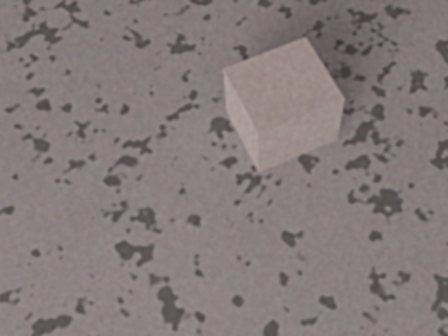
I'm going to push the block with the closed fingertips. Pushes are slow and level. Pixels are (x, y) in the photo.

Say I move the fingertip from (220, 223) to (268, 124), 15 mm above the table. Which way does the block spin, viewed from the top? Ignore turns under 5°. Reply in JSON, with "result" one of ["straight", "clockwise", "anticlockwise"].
{"result": "straight"}
